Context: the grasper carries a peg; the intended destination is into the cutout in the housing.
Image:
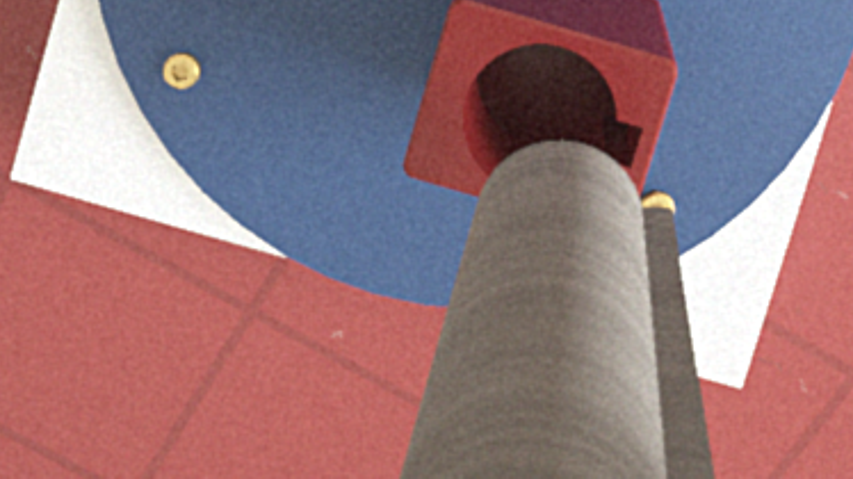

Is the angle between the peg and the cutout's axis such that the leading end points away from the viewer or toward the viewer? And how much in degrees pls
1 degree away
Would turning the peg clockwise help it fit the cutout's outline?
Yes.
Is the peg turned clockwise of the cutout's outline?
No.
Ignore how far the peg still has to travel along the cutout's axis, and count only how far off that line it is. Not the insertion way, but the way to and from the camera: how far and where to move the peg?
5.2 mm closer to the camera
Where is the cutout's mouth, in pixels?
(539,119)
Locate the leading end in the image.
(559,224)
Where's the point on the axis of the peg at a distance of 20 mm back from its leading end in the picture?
(549,325)
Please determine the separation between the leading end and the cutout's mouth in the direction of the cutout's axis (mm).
14.2
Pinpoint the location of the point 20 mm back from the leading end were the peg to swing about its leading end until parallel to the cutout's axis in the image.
(552,331)
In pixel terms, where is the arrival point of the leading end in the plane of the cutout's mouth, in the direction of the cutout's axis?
(562,169)
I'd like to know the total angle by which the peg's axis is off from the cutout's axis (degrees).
1
